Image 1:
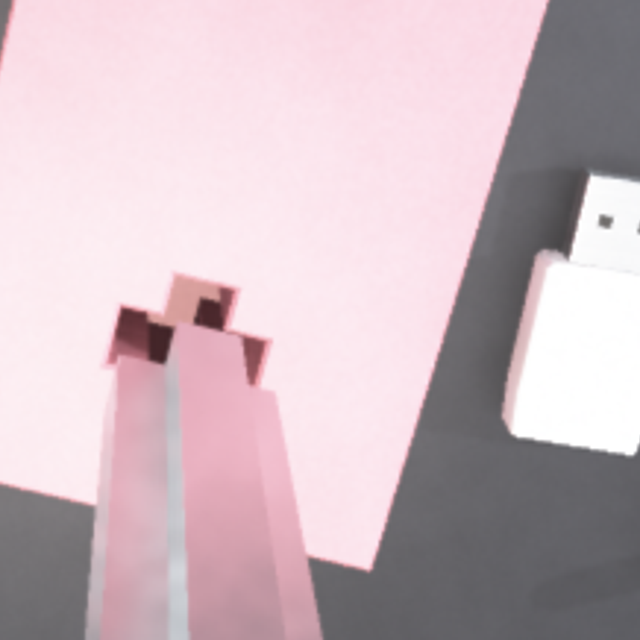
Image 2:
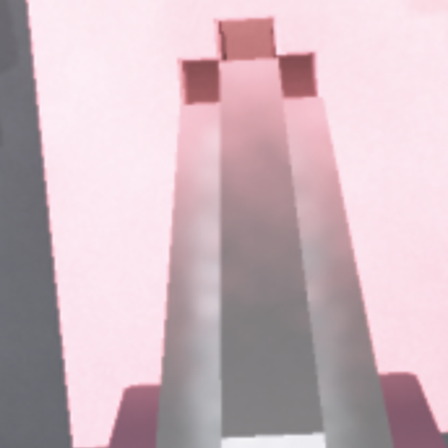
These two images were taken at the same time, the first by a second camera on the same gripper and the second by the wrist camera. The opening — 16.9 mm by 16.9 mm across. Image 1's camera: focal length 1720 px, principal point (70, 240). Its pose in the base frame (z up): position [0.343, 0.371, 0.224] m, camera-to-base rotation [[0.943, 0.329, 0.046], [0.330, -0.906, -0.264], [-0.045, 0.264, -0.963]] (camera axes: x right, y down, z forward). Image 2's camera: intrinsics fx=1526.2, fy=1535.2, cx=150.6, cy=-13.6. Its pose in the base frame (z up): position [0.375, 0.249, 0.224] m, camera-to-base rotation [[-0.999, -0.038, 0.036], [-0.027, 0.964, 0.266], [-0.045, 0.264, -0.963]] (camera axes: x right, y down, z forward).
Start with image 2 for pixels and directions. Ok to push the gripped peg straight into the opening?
Yes. It's lined up and straight, so guide it straight in.
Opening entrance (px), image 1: (186, 353)
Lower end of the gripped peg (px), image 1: (189, 402)
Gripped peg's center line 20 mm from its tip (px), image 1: (193, 479)
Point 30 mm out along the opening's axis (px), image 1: (192, 455)
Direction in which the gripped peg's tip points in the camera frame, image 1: [0.05, -0.27, 0.96]
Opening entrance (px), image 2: (250, 84)
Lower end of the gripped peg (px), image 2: (252, 128)
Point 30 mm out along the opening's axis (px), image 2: (255, 175)
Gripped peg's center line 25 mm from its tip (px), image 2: (258, 215)
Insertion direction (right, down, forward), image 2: [0.04, -0.26, 0.96]
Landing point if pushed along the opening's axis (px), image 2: (250, 84)
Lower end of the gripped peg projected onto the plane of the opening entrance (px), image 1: (186, 353)
